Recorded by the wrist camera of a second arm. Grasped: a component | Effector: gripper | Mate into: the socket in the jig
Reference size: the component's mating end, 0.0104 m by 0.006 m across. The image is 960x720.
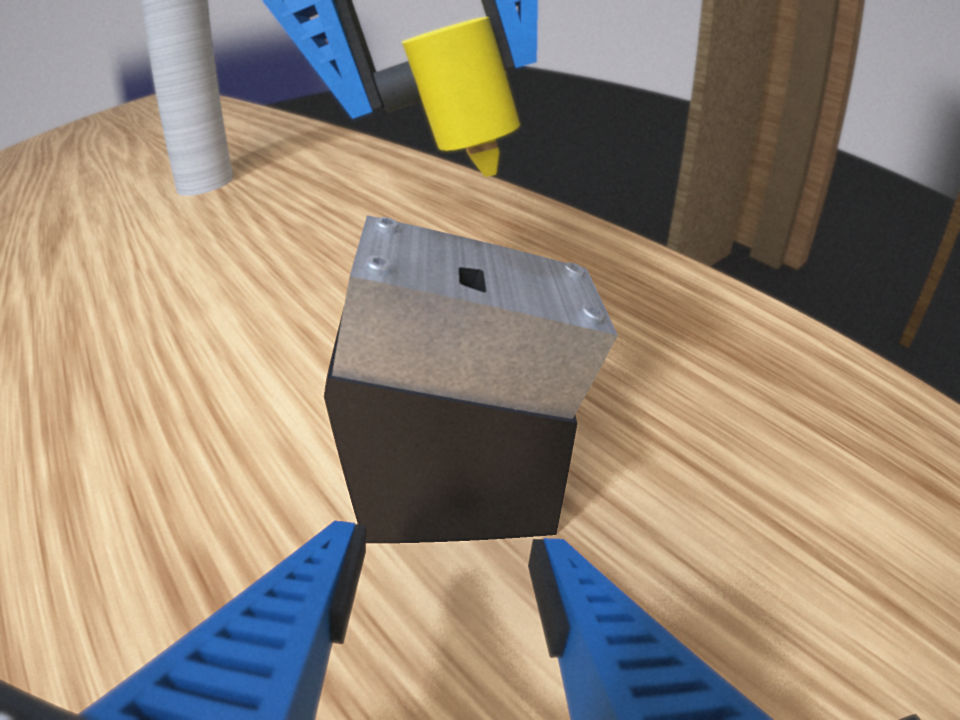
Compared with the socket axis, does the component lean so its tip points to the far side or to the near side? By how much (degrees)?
5.7 degrees to the far side

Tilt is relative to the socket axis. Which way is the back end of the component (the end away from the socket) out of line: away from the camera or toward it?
Toward it

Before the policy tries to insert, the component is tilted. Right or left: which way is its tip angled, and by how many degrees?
Right, 32.7 degrees

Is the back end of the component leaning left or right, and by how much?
Left, 32.7°

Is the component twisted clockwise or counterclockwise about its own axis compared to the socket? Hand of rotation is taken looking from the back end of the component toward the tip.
counterclockwise

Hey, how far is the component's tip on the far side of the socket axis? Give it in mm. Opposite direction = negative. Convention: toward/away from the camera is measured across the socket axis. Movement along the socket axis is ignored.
5

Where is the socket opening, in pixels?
[472, 278]

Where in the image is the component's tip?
[489, 173]

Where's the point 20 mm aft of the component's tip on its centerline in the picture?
[462, 87]

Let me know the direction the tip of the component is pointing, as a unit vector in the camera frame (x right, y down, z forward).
[0.28, 0.76, 0.59]

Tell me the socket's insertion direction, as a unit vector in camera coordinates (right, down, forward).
[-0.29, 0.76, 0.58]

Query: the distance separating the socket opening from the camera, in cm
12.4 cm

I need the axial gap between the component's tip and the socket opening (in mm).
24

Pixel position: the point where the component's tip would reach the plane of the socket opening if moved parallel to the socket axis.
[459, 264]

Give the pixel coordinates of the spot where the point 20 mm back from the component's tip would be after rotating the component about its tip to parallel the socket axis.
[518, 87]
